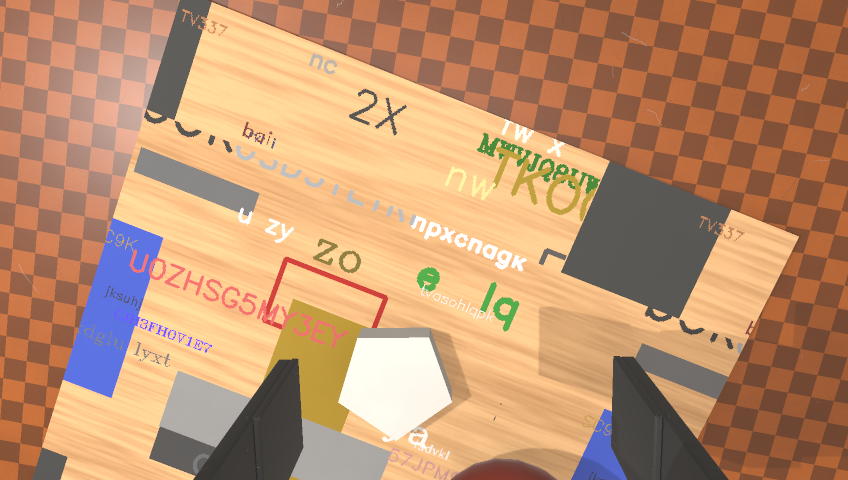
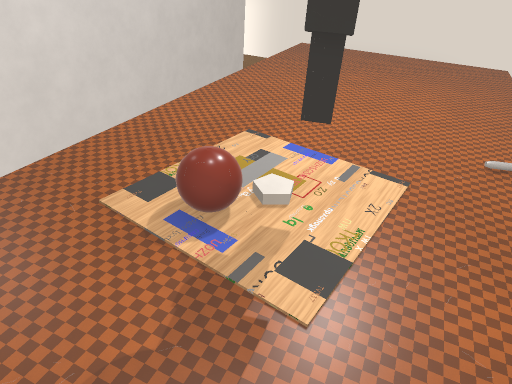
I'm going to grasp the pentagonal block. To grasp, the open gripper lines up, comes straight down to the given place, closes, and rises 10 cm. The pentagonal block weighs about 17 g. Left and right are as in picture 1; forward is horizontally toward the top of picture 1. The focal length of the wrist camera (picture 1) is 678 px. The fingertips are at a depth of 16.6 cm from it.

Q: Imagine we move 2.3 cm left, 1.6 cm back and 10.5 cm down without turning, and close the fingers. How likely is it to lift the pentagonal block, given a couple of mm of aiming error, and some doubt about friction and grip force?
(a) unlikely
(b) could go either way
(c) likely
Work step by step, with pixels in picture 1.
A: Open fingertips: (302, 334) and (491, 332)
Their height above the table: 0.9 cm
Way in: clear.
The fingers overlap it by 0.4 cm from their tips.
Width at the pads: 3.4 cm
Once gripped, the pads press on it about 20° from head-on.
Weight: about 17 g
Center of mass: (395, 378), 1.5 cm horizontally from the middle of where it's gripped
The pads can hold that.
Answer: c
